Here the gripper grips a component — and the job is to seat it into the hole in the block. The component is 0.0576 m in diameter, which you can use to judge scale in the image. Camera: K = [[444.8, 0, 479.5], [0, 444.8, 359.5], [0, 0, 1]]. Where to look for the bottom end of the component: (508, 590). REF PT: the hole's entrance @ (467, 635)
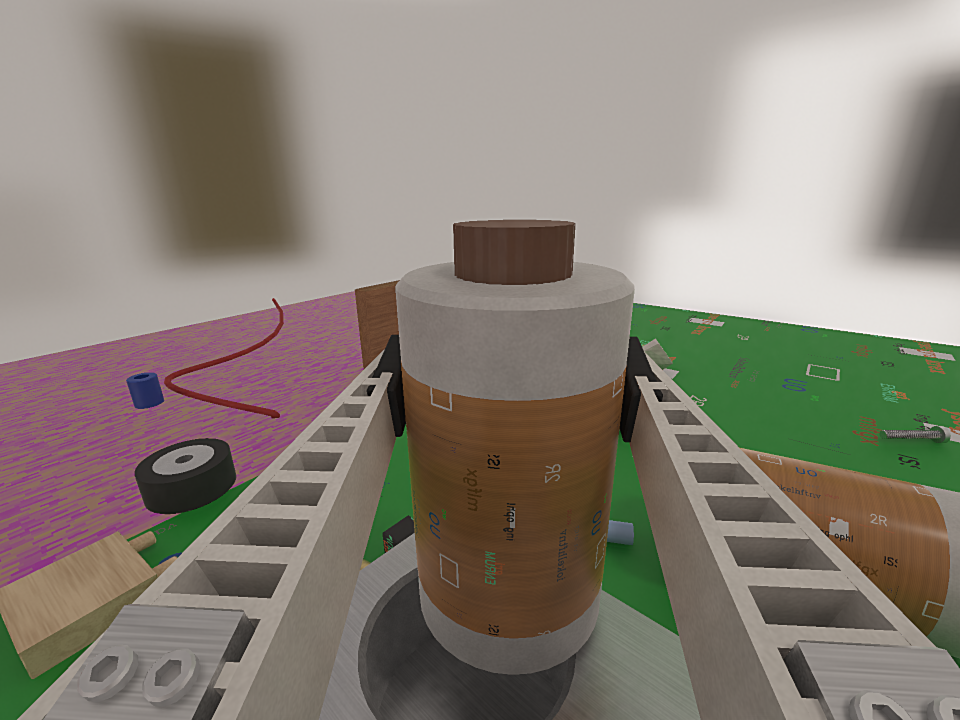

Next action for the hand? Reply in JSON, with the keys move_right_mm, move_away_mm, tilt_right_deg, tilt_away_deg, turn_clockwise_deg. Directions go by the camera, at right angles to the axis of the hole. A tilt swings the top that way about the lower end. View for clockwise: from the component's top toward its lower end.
{"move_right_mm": -13.0, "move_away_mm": -15.3, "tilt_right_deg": 0, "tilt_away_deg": 0, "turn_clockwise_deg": 0}
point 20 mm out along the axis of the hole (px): (465, 583)
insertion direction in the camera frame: [0.01, 0.94, 0.35]
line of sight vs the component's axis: 42°
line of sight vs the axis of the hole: 38°
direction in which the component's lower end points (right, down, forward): [0.01, 0.94, 0.35]
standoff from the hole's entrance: 0.9 mm
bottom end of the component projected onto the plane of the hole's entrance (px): (508, 592)
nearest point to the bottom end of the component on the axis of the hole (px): (467, 632)
